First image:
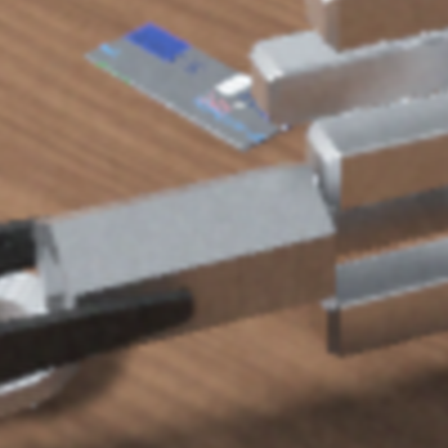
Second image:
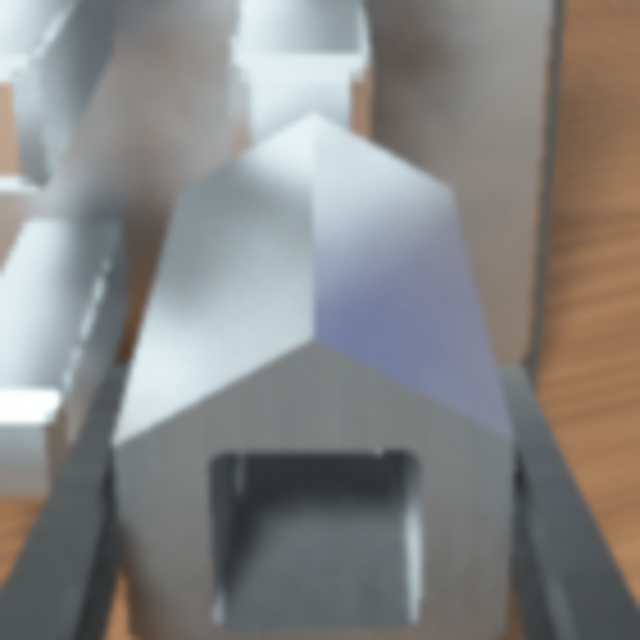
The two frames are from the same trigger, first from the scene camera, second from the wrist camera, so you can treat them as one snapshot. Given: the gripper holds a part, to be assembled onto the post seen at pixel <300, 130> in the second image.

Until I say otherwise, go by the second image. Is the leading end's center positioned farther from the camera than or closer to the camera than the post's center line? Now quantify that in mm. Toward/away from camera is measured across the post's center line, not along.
farther, 12.0 mm
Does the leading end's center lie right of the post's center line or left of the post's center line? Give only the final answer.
right
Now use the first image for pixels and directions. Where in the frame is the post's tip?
(316, 168)
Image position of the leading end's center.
(312, 228)
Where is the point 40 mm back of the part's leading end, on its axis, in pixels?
(102, 278)
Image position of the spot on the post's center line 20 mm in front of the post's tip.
(212, 192)
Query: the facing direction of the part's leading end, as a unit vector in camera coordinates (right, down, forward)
[0.93, -0.19, 0.33]
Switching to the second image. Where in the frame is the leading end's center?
(315, 262)
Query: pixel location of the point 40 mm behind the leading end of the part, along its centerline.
(315, 475)
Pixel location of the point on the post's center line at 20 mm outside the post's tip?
(298, 203)
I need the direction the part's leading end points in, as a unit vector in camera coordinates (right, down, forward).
[-0.01, -0.45, 0.90]
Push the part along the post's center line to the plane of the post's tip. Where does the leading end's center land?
(315, 256)
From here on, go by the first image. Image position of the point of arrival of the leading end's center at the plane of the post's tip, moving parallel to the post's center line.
(319, 226)
